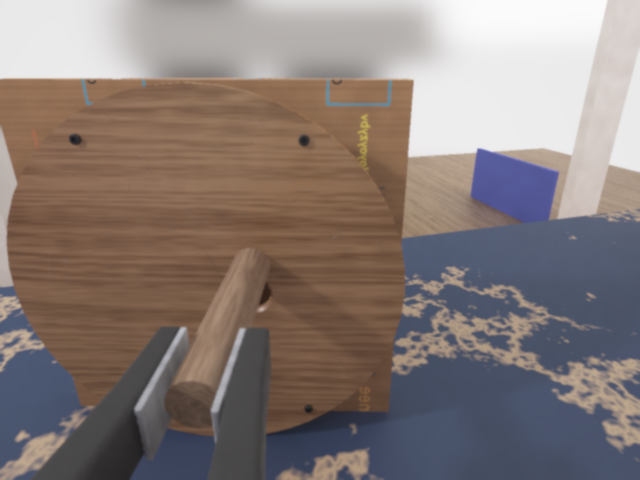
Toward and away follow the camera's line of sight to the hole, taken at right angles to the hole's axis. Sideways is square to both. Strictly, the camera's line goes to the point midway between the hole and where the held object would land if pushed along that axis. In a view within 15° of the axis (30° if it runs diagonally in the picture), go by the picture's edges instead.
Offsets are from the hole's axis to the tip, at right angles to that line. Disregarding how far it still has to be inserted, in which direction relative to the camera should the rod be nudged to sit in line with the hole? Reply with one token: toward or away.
away

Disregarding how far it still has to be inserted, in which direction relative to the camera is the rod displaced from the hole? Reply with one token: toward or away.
toward

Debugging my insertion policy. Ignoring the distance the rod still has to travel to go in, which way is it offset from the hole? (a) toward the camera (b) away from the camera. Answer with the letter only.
a

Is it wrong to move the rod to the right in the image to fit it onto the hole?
No

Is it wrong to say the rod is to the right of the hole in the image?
Yes
